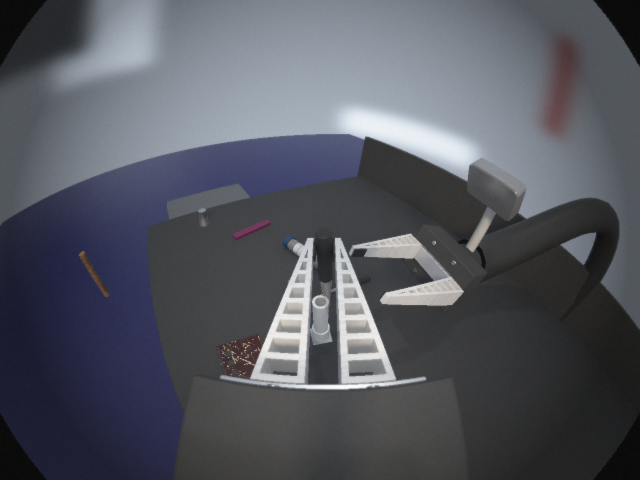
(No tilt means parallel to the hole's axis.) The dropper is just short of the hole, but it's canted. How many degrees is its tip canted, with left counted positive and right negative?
-2°
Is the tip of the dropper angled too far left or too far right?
Too far right
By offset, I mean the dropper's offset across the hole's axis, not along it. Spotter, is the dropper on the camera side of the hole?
Yes
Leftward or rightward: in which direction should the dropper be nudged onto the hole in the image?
Leftward
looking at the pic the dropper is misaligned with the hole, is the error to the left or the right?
to the right
